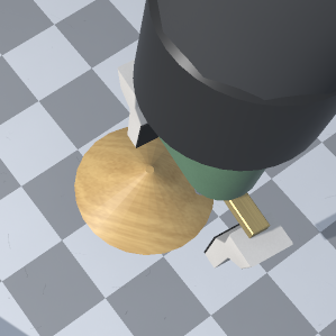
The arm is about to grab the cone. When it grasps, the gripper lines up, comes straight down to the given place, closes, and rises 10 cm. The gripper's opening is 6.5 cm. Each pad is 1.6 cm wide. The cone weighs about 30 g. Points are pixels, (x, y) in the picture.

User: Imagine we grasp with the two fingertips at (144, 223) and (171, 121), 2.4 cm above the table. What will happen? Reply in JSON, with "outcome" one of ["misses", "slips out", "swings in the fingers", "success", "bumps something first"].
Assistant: {"outcome": "slips out"}
